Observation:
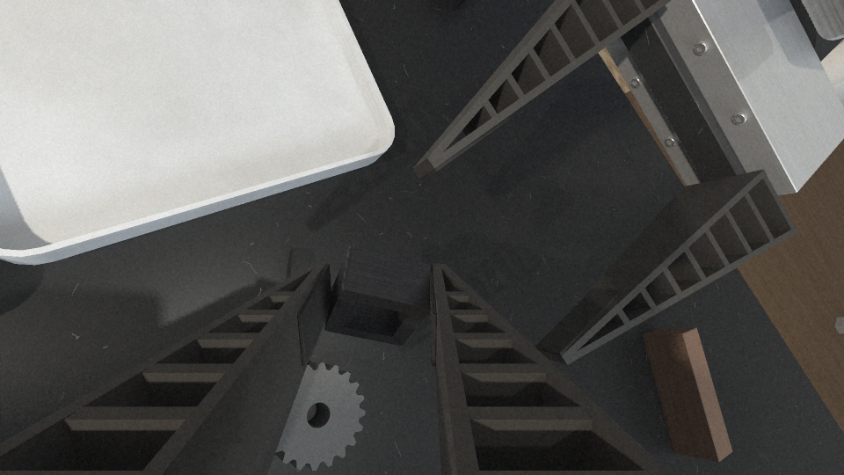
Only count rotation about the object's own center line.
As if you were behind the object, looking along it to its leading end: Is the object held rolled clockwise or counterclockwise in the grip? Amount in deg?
Clockwise, 20.8 degrees
